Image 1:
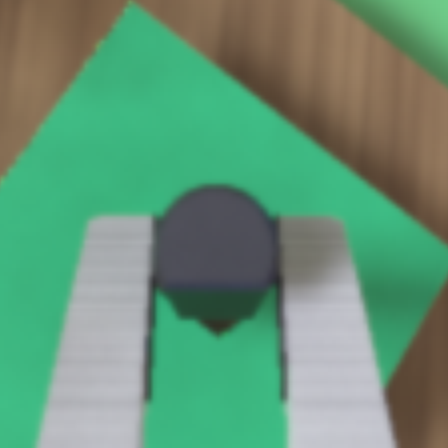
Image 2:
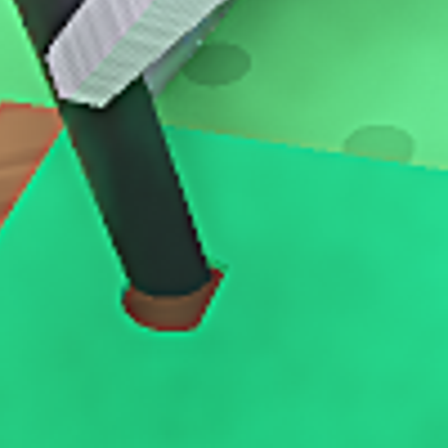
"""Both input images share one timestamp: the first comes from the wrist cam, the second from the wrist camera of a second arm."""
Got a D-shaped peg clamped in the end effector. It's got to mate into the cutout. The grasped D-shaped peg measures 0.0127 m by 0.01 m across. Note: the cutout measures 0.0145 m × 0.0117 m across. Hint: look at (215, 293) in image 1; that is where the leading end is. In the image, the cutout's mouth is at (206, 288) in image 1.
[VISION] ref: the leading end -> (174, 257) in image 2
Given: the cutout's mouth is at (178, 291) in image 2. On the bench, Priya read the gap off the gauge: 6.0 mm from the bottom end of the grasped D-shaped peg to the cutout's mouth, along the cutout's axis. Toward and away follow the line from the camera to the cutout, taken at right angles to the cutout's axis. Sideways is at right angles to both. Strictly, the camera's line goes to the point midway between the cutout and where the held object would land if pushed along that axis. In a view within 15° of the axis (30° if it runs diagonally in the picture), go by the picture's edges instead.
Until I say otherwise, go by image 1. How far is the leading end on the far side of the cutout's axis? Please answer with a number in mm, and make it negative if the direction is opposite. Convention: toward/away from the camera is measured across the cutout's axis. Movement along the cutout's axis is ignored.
0

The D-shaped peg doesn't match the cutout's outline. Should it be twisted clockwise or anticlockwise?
clockwise

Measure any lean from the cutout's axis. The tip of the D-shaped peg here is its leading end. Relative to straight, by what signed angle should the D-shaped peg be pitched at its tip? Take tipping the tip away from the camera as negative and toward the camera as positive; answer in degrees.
+17°

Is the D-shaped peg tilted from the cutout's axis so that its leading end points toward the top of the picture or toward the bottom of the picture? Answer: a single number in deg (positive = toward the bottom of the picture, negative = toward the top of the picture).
3

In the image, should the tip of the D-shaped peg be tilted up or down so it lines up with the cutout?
up
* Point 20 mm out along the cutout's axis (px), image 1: (241, 304)
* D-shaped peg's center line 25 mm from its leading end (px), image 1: (215, 281)
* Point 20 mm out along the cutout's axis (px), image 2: (162, 171)
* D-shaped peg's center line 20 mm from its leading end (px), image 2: (142, 170)
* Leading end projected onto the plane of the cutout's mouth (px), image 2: (178, 291)
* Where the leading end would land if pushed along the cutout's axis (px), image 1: (206, 288)

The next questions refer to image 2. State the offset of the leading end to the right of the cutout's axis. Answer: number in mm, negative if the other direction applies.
0

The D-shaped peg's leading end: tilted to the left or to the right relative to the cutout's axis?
Right

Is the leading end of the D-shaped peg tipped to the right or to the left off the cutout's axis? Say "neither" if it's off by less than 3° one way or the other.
Right
